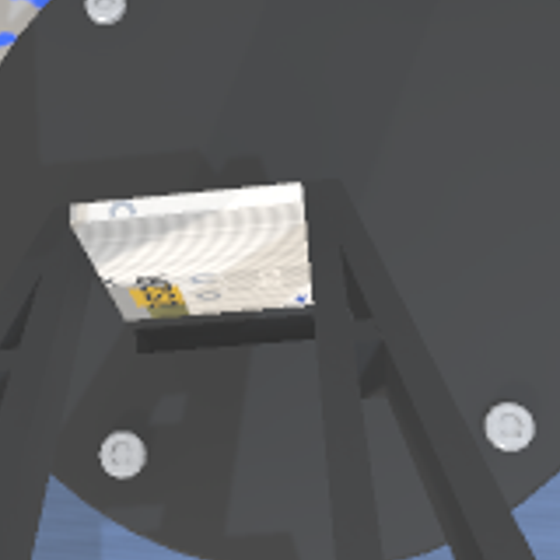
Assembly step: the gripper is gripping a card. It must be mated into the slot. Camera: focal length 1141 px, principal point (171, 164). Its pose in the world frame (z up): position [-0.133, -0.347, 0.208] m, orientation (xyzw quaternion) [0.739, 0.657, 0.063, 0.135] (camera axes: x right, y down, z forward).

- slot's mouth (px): (230, 333)
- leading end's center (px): (218, 305)
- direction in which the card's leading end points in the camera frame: [0.15, 0.44, 0.89]

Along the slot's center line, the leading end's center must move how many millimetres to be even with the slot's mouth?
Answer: Can't tell exactly from nearly end-on: probably 3 to 19 mm. A look from the side would settle it.
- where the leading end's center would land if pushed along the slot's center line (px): (224, 316)

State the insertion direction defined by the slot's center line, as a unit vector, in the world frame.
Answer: [0.59, 0.00, -0.81]

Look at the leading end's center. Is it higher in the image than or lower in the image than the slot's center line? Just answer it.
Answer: higher

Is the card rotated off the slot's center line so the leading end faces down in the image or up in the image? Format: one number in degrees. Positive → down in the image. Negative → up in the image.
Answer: +6

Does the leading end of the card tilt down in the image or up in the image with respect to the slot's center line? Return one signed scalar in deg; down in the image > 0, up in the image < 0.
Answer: +6

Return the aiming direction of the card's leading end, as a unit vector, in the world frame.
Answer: [0.68, 0.00, -0.74]
